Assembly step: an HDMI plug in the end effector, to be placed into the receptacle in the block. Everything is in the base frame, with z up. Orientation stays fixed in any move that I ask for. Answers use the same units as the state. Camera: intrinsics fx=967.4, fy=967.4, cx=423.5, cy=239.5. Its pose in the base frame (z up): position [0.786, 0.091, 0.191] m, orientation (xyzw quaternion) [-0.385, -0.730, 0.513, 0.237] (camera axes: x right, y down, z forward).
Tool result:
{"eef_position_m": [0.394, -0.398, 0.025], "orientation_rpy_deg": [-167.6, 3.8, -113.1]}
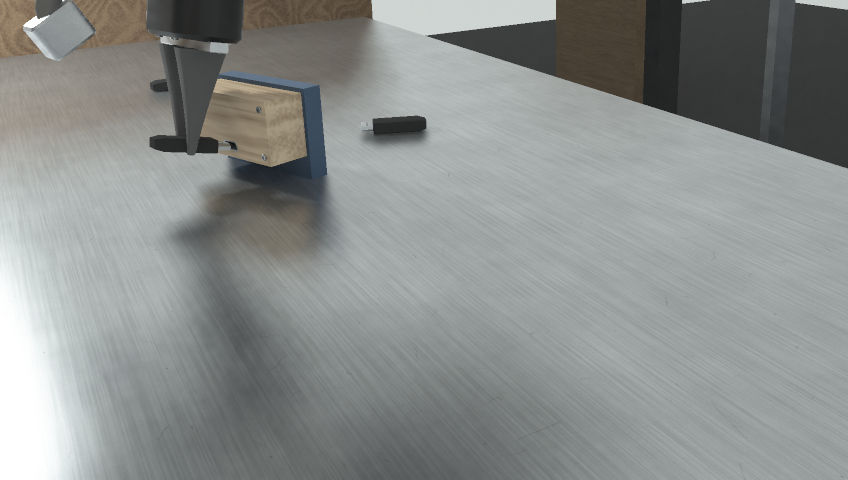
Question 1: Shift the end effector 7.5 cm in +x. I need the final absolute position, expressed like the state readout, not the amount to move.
[0.469, -0.398, 0.025]
